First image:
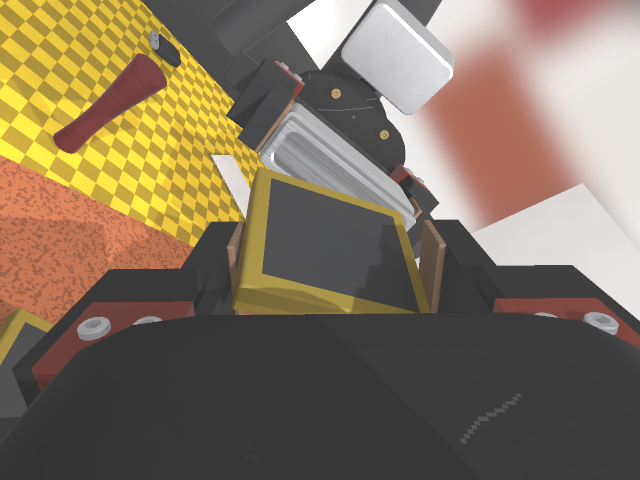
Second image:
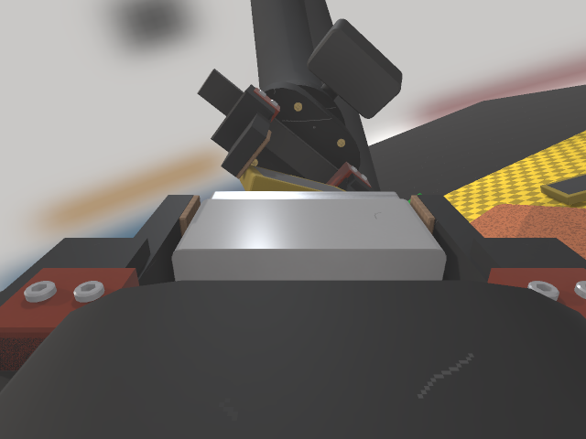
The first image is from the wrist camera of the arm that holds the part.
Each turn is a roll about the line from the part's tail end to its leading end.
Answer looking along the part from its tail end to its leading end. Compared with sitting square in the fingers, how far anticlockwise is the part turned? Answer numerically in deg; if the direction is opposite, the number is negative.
-22.7
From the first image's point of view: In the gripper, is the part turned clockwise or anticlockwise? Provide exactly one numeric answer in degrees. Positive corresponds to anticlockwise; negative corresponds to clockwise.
-22.7
